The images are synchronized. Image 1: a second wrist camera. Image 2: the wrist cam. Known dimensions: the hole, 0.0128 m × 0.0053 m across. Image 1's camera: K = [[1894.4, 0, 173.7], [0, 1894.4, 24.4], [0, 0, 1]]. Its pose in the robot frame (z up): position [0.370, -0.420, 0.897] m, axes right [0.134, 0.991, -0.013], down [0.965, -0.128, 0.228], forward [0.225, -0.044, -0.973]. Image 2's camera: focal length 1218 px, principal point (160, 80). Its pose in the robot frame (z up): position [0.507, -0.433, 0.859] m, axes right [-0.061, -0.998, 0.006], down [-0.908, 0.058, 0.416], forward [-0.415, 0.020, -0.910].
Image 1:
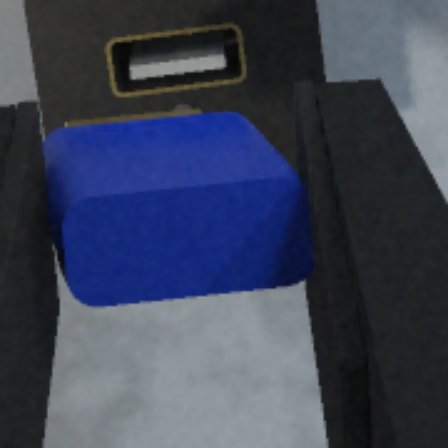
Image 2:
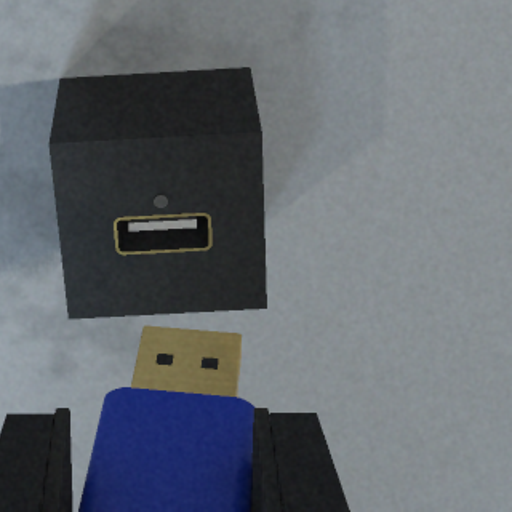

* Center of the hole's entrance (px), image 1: (176, 60)
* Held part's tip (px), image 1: (134, 139)
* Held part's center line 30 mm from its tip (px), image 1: (173, 211)
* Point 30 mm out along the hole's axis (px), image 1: (171, 147)
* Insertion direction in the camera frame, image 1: [0.01, -0.23, 0.97]
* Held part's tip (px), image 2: (192, 342)
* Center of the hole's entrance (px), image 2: (163, 233)
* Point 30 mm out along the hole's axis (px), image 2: (165, 368)
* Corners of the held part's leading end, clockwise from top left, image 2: (143, 323), (242, 332), (241, 360), (143, 351)
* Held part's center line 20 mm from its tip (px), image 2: (172, 470)
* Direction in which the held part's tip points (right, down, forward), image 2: [0.13, -0.51, 0.85]
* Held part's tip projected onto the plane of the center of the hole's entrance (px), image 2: (186, 231)
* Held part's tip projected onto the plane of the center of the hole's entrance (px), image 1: (143, 66)

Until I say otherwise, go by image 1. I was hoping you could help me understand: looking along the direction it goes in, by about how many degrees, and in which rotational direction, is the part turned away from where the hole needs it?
3.4° clockwise

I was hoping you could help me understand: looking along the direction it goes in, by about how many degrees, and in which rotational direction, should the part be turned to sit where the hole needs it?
3.4° counterclockwise

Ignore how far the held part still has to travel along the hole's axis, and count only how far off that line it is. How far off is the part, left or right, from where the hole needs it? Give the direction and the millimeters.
3.3 mm left

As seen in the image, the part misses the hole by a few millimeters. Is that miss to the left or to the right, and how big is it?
To the left, 3.3 mm

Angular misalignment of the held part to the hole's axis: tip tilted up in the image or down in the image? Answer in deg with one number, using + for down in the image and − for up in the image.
6.7

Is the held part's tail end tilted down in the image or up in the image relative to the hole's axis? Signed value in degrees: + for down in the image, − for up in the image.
-6.7

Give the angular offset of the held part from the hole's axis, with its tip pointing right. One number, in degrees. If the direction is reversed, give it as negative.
-7.3

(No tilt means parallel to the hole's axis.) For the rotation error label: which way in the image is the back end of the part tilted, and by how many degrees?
Right, 7.3°

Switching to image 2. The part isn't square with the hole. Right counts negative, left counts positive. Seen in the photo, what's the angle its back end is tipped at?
8.0°

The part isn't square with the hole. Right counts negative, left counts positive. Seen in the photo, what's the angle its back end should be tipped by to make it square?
-8.0°
